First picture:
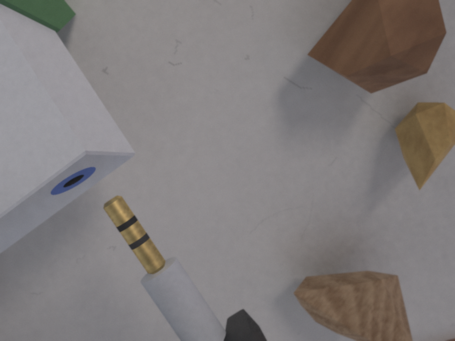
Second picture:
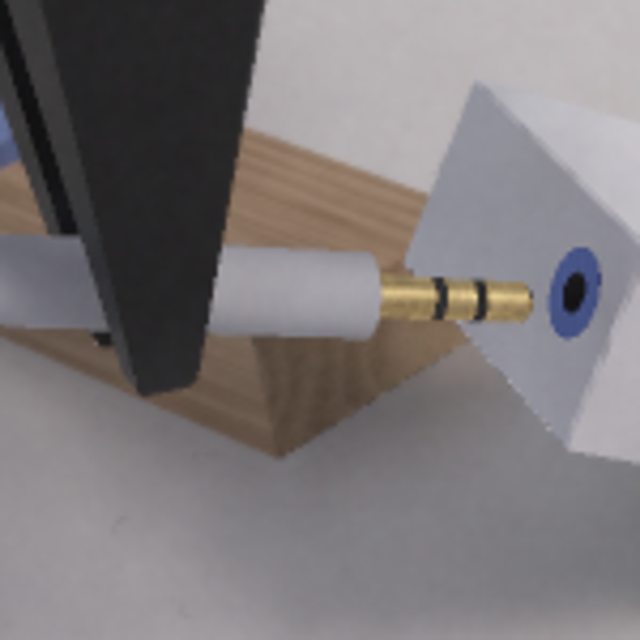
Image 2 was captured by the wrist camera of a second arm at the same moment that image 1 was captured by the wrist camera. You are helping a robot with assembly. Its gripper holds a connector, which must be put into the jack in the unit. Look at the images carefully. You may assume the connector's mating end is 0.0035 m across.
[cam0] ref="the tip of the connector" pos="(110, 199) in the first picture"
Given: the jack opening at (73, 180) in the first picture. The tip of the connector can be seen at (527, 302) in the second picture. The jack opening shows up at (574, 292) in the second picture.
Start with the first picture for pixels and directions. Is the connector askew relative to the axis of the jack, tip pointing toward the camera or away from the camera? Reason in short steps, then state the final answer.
If it were straight, the connector would be seen about 80° from end-on
It's seen about 92° from end-on
Its tail end leans 92 - 80 = 12° away from the camera, so its tip points toward the camera
So: toward
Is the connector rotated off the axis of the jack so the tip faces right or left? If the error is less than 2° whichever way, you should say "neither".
neither
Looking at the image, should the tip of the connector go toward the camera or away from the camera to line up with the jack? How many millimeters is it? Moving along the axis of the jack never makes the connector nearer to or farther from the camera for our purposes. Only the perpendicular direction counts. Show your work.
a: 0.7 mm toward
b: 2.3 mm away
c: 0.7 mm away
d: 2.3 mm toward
The first picture: tip at (110, 199), jack at (73, 180)
The second picture: tip at (527, 302), jack at (574, 292)
Let g be the gap along the axis, d the offset away from the first picture's camera, and s the offset to the right in the first picture
s ≈ 3.3 mm
In the first picture it looks 5.6 mm out along the axis: 0.97 g + 0.23 d = 5.6
In the second picture it looks 1.7 mm across the axis (down is positive): 0.73 d + 0.68 s = 1.7
Solving: g = 5.9 mm, d = -0.7 mm
So: c
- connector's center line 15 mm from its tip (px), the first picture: (161, 274)
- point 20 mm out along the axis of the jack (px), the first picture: (140, 284)
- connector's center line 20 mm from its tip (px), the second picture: (293, 292)
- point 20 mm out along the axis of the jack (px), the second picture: (365, 244)
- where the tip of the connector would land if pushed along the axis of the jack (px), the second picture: (588, 316)
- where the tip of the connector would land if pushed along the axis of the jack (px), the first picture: (91, 169)
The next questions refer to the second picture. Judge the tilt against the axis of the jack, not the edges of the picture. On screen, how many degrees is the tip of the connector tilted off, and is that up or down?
10°, up
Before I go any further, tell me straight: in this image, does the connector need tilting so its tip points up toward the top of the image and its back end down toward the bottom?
No
